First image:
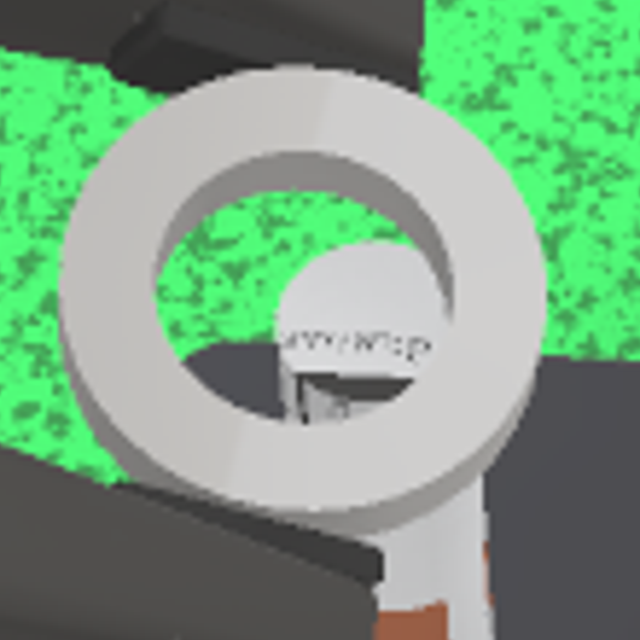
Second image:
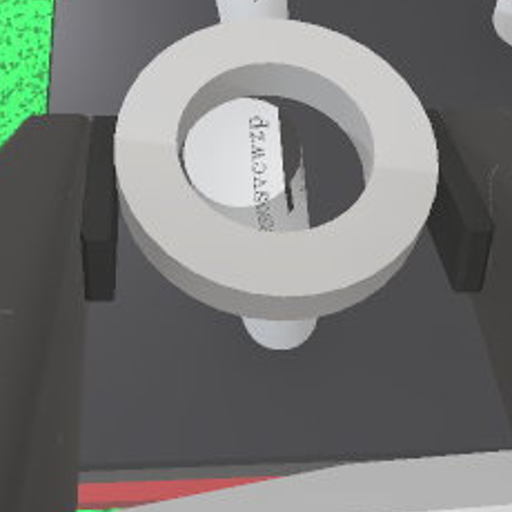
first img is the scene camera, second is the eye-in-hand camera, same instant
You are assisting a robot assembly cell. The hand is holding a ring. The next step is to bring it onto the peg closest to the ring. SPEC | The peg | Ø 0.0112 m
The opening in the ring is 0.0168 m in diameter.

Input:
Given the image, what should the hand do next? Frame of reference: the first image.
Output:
Swing the ring's top 5.5° left and 10.4° away from the camera, pivoting on its leading end. Shift the ring 4.2 mm right. Then push it straight on.
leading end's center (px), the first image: (299, 324)
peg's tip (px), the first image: (372, 321)
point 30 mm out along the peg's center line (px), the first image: (343, 3)
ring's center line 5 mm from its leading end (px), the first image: (304, 287)
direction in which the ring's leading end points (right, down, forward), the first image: [-0.13, 0.35, 0.93]
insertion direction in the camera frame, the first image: [-0.02, 0.50, 0.87]
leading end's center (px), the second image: (270, 172)
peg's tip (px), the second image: (241, 150)
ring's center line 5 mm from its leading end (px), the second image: (275, 142)
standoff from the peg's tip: 3.2 mm
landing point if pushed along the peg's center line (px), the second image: (272, 185)
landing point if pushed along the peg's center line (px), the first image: (303, 355)
